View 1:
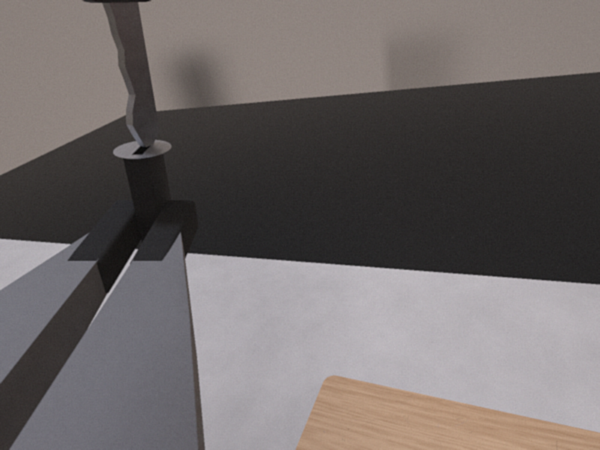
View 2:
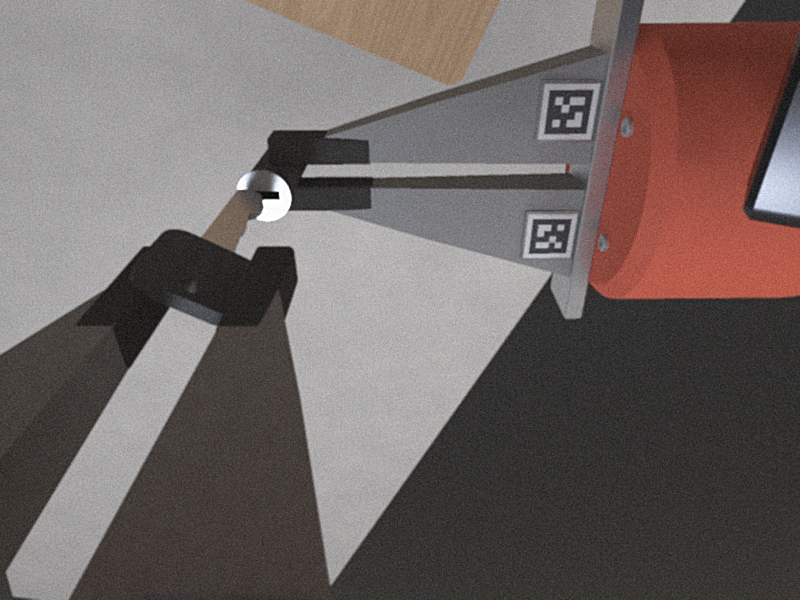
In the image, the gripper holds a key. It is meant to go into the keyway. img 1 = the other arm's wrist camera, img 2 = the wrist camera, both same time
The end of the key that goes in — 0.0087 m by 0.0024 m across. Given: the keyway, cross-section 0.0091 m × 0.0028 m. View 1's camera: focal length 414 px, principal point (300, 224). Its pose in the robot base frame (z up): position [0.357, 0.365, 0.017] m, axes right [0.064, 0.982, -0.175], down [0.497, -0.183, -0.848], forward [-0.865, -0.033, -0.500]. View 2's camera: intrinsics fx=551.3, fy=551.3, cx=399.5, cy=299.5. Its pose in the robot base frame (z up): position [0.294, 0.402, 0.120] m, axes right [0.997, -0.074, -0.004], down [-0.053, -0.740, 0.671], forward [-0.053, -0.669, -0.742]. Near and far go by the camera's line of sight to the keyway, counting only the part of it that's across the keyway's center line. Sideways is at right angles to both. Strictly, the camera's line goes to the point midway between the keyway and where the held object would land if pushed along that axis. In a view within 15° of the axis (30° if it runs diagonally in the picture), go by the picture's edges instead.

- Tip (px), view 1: (146, 145)
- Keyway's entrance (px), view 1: (142, 148)
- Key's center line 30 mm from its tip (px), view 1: (123, 21)
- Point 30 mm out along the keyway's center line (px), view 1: (118, 23)
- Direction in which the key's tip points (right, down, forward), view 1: [0.00, 0.87, 0.49]
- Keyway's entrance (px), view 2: (264, 195)
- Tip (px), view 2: (254, 195)
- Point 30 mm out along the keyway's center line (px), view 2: (234, 243)
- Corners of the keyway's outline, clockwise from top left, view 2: (246, 191), (279, 191), (280, 200), (248, 200)
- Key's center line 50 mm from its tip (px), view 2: (192, 287)
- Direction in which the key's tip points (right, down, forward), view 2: [0.03, -0.53, 0.85]
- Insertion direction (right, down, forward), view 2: [0.02, -0.53, 0.85]
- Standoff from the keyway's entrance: 0 mm
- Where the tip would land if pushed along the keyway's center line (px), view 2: (254, 195)
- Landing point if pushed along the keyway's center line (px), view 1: (146, 145)
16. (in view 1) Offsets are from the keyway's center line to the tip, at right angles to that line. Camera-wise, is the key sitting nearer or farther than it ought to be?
farther
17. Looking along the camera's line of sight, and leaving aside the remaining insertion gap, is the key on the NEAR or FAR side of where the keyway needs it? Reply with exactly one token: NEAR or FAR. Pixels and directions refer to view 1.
FAR
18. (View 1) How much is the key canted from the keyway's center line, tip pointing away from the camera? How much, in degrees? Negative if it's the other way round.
-1
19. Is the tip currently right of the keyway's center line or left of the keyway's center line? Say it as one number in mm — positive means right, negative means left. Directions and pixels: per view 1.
1
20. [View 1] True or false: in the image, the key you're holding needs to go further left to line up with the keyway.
True
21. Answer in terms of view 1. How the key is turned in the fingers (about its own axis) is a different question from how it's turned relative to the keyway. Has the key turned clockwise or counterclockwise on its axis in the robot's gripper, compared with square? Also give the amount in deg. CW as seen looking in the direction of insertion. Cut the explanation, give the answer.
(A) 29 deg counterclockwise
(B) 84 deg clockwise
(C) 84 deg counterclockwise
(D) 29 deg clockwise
D
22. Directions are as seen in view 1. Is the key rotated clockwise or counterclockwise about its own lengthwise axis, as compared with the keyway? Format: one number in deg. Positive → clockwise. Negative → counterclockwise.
29
